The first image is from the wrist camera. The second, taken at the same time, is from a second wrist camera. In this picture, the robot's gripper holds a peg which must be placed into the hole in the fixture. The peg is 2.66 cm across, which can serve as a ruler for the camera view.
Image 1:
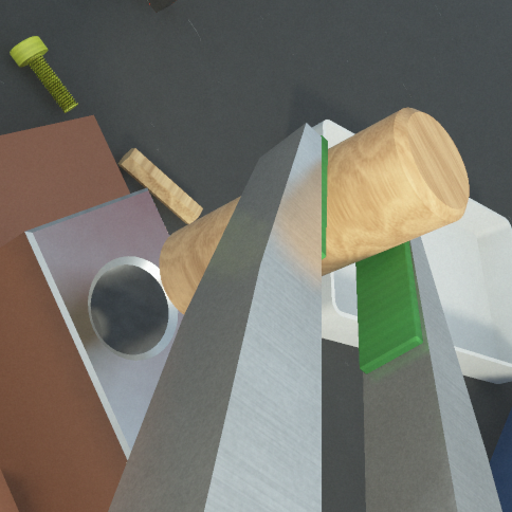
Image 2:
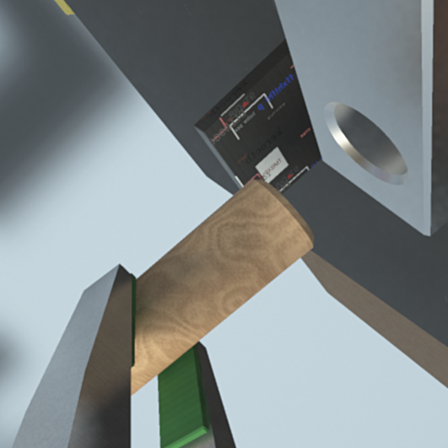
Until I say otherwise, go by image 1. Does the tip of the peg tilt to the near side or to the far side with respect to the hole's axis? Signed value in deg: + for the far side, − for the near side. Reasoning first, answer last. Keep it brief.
Tip at (194, 275)
50 mm back along its center line: (328, 211)
If it were straight, that would be at (325, 216)
The difference has a component of 4.8 px to the far side
At about 2.54 px/mm, that's 4.8 / 2.54 = 1.9 mm
Its tail end leans asin(1.9 / 50) = 2° that way, so its tip points to the near side
Final answer: -2

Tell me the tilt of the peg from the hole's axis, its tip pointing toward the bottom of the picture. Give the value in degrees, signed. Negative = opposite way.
1

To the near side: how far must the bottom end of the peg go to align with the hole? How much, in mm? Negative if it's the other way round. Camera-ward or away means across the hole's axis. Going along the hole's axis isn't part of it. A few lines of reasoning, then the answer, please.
Image 1: tip at (194, 275), hole at (135, 306)
Image 2: tip at (286, 209), hole at (364, 144)
Let g be the gap along the axis, d the offset away from image 1's camera, and s the offset downward in image 1
s ≈ -1.1 mm
In image 1 it looks 17.3 mm out along the axis: 0.59 g + 0.81 d = 17.3
In image 2 it looks 26.2 mm out along the axis: 0.94 g + 0.14 d - 0.3 s = 26.2
Solving: g = 27.3 mm, d = 1.5 mm
Final answer: 1.5

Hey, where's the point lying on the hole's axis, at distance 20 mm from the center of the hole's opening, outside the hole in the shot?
(175, 288)

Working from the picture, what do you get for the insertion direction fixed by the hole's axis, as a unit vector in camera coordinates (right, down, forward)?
[-0.72, 0.40, 0.57]

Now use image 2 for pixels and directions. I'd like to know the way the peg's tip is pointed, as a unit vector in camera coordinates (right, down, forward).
[0.75, -0.65, -0.15]

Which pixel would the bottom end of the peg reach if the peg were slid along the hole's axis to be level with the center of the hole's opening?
(360, 143)

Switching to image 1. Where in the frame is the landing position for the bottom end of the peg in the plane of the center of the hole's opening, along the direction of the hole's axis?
(137, 301)
